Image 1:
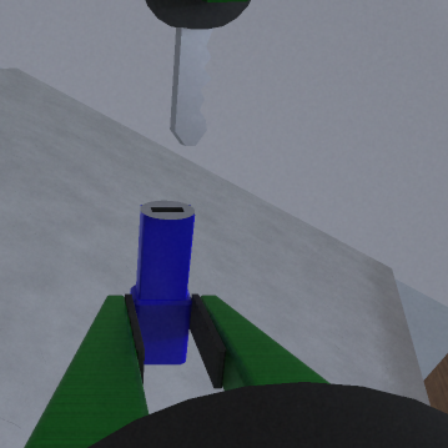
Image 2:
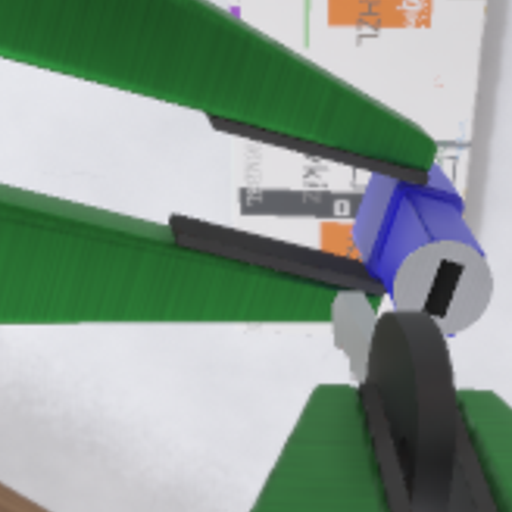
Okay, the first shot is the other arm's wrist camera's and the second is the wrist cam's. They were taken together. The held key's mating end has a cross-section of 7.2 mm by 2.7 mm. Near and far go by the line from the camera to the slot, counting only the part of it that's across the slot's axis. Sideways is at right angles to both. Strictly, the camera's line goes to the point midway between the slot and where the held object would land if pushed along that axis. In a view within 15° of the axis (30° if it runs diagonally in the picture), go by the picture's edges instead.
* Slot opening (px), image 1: (167, 209)
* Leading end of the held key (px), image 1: (187, 144)
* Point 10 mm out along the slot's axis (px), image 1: (170, 169)
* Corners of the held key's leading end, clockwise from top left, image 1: (180, 144), (190, 143), (195, 145), (185, 146)
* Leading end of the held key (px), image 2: (343, 311)
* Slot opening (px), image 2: (442, 288)
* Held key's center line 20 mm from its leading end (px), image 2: (379, 377)
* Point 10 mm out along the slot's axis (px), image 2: (456, 314)
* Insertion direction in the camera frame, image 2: [-0.01, -0.40, 0.92]
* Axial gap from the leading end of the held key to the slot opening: 20.0 mm
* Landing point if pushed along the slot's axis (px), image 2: (326, 260)
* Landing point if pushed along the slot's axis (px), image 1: (179, 235)

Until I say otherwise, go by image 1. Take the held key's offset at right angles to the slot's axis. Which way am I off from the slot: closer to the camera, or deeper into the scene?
Closer to the camera.

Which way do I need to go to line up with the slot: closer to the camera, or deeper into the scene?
Deeper into the scene.

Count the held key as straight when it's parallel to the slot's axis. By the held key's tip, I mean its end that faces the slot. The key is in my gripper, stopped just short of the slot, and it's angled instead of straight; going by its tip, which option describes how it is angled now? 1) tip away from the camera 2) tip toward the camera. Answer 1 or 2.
2

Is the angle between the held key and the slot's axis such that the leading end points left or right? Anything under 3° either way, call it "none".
none

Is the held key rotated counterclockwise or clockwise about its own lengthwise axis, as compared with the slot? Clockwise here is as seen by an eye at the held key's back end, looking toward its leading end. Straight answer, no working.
Counterclockwise
